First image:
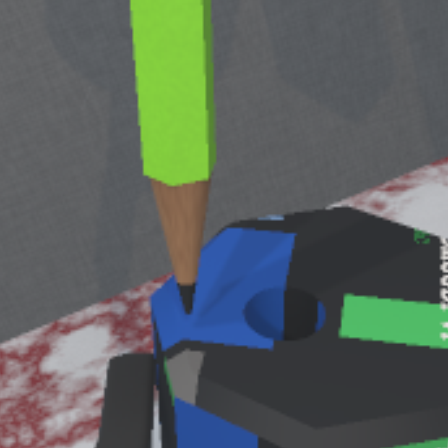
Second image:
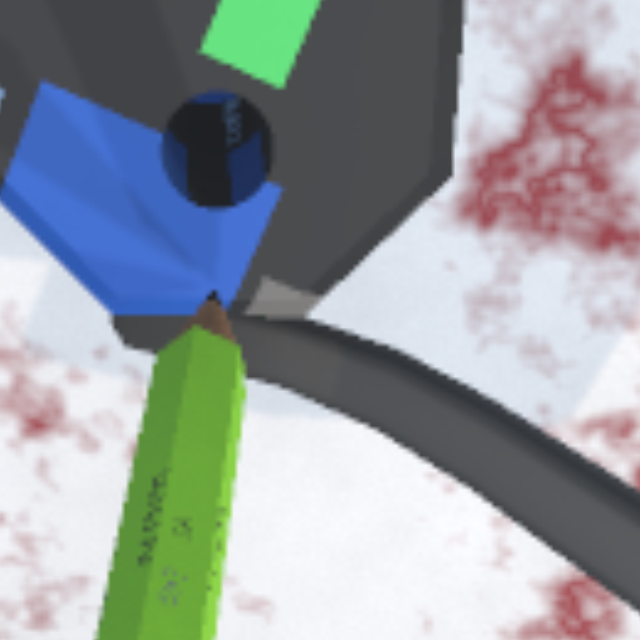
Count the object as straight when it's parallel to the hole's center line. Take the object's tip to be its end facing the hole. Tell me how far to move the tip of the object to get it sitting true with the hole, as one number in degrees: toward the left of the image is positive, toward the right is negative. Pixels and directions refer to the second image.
4.5°

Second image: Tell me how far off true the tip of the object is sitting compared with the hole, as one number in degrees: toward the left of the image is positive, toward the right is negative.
-4.5°

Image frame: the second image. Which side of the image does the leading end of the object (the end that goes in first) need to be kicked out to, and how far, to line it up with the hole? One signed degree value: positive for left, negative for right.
4.5°

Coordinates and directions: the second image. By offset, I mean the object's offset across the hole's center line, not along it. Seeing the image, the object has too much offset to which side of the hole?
The left

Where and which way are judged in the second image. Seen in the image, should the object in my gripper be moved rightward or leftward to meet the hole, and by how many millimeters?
Rightward, 1.2 mm

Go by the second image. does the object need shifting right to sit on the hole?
yes

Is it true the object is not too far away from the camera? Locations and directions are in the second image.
No
